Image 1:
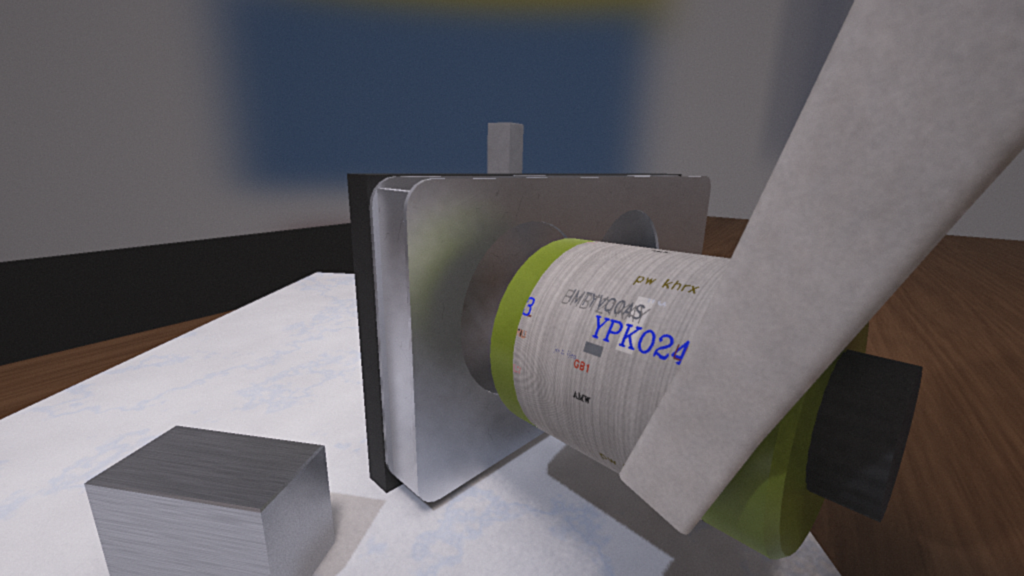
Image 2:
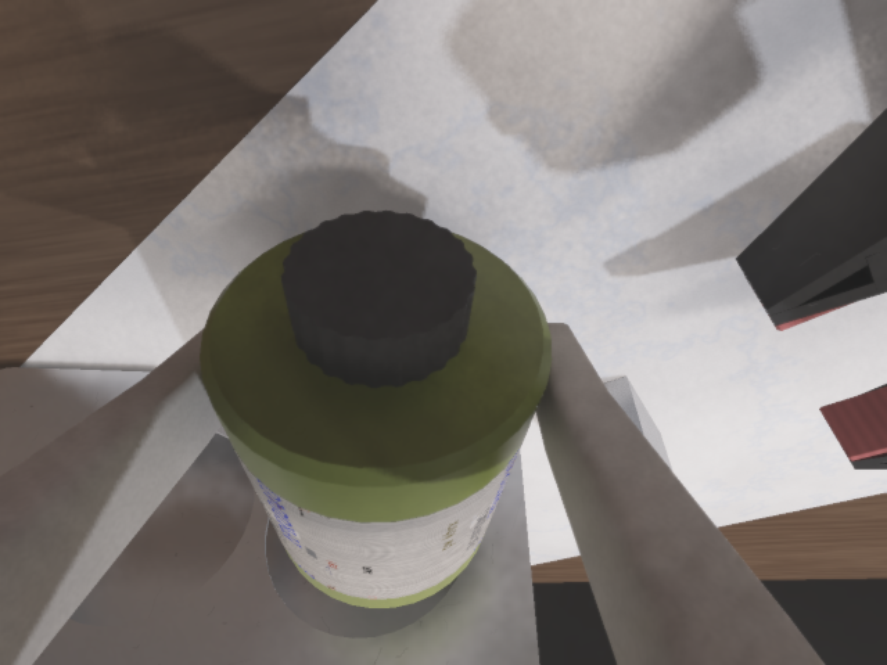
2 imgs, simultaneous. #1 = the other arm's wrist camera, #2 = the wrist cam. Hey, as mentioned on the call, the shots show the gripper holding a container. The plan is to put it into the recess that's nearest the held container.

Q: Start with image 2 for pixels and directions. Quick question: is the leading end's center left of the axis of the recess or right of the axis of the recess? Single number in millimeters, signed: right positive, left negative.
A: 6.9
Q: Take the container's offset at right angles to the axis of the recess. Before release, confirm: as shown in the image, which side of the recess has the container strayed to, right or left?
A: Right
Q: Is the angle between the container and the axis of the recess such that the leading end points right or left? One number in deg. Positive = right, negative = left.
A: -3
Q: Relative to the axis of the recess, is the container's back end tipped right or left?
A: right
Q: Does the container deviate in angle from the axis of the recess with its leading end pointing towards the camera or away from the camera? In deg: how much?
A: 3° away
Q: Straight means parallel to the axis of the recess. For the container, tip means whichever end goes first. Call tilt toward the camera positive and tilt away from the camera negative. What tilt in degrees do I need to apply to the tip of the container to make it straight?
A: +3°
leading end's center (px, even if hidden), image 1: (557, 329)
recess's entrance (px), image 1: (528, 310)
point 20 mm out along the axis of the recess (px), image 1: (570, 323)
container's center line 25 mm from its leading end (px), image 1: (618, 350)
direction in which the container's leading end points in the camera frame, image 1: [-0.68, -0.18, 0.71]
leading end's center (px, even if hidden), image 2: (385, 493)
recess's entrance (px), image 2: (369, 521)
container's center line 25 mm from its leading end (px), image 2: (385, 455)
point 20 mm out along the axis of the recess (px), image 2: (362, 494)
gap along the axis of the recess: 19.4 mm
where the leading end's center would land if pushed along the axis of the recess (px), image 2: (390, 519)
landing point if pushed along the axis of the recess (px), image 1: (516, 316)
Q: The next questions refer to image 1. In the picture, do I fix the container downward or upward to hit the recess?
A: Fix it upward in the picture.
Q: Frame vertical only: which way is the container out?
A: Toward the bottom
